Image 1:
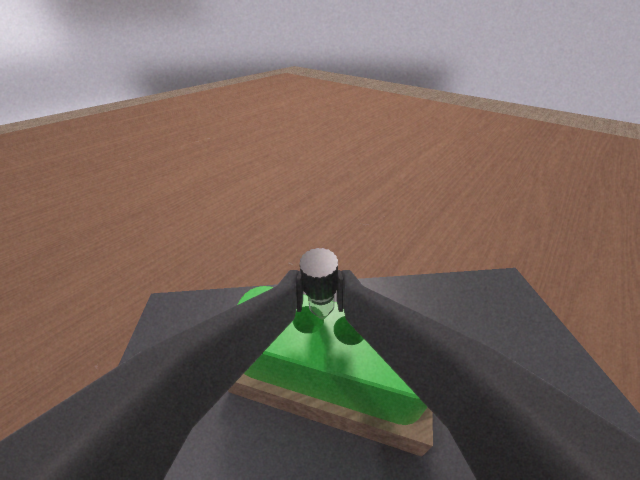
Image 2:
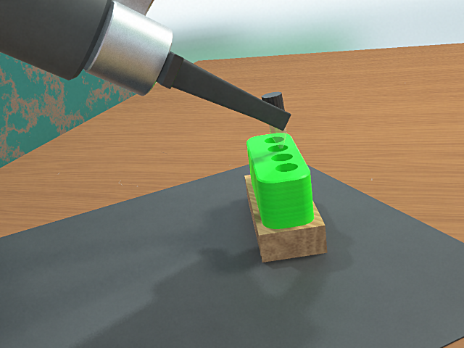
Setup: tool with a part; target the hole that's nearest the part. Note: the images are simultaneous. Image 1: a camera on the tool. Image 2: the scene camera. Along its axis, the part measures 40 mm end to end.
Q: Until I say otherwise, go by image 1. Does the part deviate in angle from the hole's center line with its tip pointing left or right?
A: Right
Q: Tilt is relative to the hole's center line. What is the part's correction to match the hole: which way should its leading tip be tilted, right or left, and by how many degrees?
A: Left, 3 degrees
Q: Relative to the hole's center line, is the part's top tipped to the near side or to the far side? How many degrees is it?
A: Near side, 3°
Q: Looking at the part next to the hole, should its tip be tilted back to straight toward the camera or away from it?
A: Its tip should be tilted back toward the camera.
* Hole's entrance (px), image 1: [308, 319]
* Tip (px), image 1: [322, 316]
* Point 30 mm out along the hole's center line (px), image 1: [306, 278]
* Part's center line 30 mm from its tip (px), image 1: [319, 278]
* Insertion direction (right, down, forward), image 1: [0.00, 0.75, 0.66]
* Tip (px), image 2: [281, 147]
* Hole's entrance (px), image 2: [277, 148]
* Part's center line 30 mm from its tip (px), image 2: [274, 108]
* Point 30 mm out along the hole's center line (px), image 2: [273, 109]
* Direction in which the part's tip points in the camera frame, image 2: [0.20, 0.92, 0.34]
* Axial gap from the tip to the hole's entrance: 2.4 mm
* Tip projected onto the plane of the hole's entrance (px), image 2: [281, 150]
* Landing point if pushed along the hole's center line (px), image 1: [322, 319]
